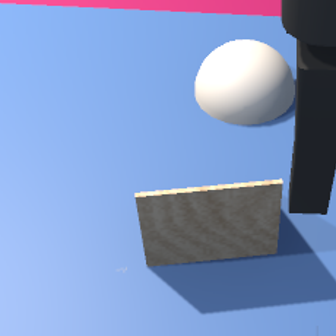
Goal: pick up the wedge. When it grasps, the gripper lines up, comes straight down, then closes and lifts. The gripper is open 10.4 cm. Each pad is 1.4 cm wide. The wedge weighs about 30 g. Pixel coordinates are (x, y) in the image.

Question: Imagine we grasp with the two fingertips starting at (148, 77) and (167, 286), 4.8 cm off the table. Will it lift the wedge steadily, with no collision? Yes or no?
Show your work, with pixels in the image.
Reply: Way in: clear.
Between the pads: nothing. They close 0.4 cm short of it.
Answer: No
